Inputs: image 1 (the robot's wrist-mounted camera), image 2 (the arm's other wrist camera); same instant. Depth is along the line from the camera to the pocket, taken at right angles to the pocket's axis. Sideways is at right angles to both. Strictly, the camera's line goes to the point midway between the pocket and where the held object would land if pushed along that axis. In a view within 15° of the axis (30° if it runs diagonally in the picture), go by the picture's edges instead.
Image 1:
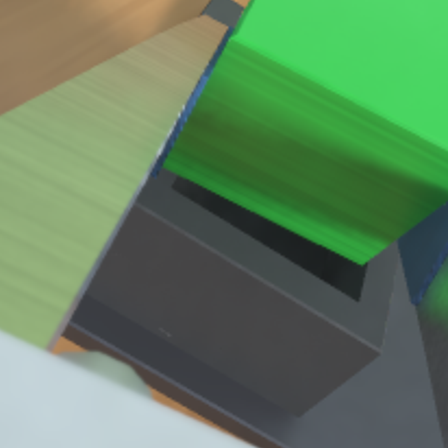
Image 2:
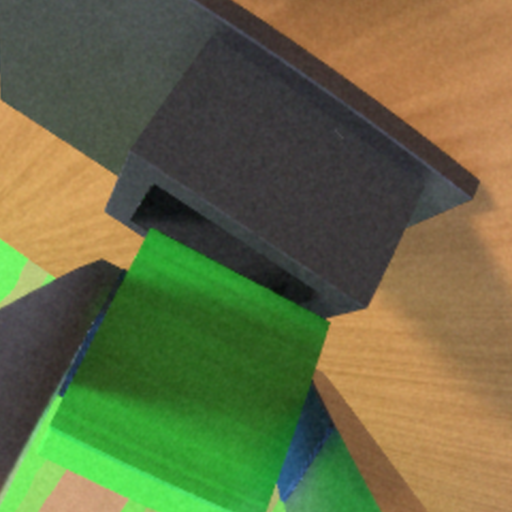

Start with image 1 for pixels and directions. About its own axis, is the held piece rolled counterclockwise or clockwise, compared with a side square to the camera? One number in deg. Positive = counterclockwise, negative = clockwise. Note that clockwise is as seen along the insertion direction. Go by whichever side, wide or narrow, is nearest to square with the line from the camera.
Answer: 15
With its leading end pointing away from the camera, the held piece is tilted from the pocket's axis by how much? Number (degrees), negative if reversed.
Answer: 15
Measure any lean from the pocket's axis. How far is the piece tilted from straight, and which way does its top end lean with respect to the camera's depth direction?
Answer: 15 degrees, top end toward the camera
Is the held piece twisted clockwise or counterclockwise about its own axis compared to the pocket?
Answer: counterclockwise
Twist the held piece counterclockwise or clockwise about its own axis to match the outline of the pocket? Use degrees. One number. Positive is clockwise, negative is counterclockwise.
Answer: 3
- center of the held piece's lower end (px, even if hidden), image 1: (289, 150)
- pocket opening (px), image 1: (288, 187)
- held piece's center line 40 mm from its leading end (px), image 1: (388, 27)
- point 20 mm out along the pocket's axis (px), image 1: (345, 123)
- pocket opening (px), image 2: (219, 255)
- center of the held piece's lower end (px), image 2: (218, 301)
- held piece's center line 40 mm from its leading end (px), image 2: (137, 488)
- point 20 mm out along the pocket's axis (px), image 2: (168, 341)
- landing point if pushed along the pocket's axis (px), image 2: (238, 267)
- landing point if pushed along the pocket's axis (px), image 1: (267, 175)
